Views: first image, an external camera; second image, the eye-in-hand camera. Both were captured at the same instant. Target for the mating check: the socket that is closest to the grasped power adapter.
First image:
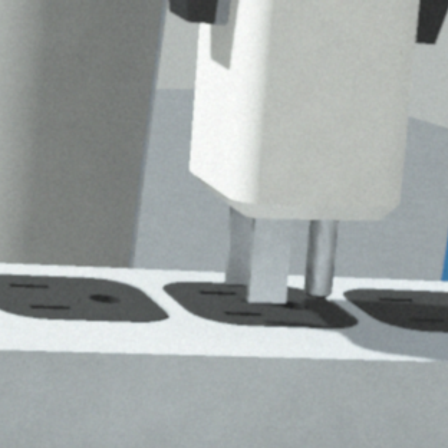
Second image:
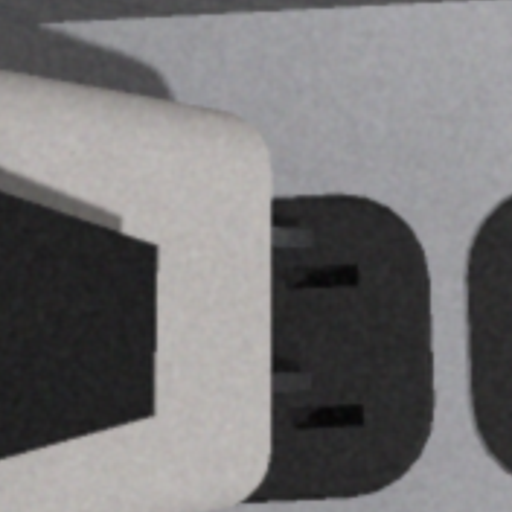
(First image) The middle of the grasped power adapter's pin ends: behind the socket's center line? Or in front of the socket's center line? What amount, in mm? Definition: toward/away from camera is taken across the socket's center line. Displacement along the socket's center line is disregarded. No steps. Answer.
2.5 mm in front
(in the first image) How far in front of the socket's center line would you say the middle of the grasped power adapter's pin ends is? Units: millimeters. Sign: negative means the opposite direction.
2.5
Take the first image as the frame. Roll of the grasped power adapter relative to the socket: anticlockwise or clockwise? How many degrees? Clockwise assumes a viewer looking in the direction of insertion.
3° clockwise
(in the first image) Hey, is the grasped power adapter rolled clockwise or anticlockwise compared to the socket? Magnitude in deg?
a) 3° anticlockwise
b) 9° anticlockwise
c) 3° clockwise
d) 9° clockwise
c
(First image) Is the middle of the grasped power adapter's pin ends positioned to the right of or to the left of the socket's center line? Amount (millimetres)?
3.7 mm right
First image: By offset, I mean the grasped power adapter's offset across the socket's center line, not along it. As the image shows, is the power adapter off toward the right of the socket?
Yes
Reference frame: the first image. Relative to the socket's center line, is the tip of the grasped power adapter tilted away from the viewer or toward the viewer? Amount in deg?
1° toward
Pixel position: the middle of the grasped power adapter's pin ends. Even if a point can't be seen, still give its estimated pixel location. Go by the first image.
(284, 294)
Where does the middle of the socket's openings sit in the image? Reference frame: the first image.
(259, 304)
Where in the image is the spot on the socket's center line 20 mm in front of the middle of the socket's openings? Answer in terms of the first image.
(275, 187)
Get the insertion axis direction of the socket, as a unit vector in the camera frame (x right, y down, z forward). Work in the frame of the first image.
[-0.13, 0.95, 0.29]
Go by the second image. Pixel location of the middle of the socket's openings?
(268, 349)
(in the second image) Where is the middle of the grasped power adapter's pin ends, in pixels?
(220, 308)
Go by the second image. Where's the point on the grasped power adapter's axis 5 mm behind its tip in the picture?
(187, 308)
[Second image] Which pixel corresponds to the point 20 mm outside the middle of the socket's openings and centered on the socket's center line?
(121, 345)
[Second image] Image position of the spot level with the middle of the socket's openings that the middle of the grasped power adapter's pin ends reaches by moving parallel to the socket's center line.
(239, 309)
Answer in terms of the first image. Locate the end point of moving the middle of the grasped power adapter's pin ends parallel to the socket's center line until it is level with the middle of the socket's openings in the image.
(281, 311)
